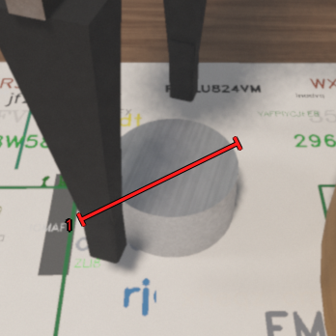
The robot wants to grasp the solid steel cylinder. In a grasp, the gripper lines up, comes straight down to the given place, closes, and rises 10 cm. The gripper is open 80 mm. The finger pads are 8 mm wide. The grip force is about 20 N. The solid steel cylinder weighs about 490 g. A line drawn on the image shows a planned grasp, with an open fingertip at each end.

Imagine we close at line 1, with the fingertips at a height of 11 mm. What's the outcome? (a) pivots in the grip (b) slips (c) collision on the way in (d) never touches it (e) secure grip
e
